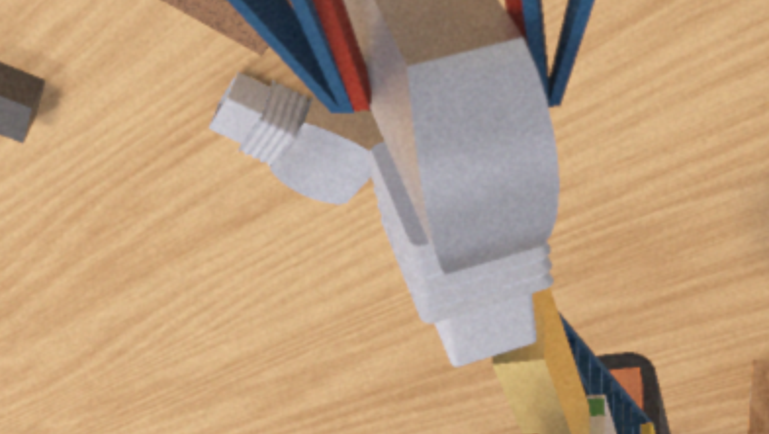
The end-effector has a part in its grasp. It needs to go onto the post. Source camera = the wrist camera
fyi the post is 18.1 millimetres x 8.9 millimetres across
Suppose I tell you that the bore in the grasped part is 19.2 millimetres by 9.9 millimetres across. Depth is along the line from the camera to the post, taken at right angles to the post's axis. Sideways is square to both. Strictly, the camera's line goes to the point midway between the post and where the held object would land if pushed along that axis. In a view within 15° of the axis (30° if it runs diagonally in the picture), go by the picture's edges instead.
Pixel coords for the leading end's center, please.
(473, 306)
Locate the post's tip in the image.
(519, 317)
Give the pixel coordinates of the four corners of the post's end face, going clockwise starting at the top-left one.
(495, 277), (545, 272), (544, 359), (492, 364)
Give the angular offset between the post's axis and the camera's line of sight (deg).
37 degrees
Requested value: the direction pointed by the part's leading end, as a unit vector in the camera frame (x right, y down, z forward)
[0.04, 0.68, 0.74]
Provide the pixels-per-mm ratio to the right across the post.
5.9
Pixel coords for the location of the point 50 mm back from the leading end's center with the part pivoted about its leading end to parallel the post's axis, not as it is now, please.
(378, 84)
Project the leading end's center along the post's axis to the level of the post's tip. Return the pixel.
(486, 335)
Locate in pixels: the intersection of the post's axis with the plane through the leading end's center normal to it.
(508, 288)
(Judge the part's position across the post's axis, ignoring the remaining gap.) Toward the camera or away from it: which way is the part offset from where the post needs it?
Toward
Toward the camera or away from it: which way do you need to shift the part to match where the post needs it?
Away
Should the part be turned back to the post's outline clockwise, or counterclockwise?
clockwise
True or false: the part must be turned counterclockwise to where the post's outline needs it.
False
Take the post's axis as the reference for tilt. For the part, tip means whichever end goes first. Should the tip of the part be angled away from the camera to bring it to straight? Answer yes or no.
yes
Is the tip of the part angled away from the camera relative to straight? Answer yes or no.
no
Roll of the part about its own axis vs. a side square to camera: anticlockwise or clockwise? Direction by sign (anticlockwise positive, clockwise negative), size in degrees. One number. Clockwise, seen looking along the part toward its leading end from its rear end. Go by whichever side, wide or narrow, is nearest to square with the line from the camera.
11
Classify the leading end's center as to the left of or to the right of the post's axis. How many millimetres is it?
Left, 6.3 mm
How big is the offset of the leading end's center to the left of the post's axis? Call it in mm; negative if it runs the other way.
6.3
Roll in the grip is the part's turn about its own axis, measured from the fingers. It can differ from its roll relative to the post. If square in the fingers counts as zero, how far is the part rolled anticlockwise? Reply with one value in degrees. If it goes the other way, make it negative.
22
